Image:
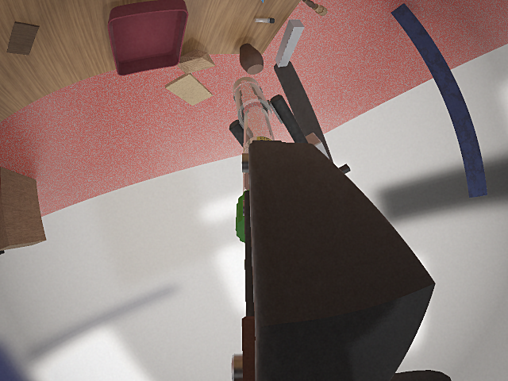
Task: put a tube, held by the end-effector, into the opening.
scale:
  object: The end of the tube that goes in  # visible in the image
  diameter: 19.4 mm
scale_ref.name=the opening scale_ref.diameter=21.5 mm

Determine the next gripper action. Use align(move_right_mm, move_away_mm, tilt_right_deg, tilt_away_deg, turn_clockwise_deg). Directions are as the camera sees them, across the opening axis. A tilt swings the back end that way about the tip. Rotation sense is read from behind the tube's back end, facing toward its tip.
align(-0.1, -1.8, 4, 6, 0)
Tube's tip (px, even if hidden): [256, 117]
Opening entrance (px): [255, 114]
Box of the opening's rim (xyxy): [241, 102, 267, 126]
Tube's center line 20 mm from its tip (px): [257, 126]
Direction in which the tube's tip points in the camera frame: [-0.03, -0.66, 0.75]
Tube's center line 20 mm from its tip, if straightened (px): [259, 128]
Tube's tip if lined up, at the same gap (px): [255, 115]
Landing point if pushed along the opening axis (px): [255, 116]
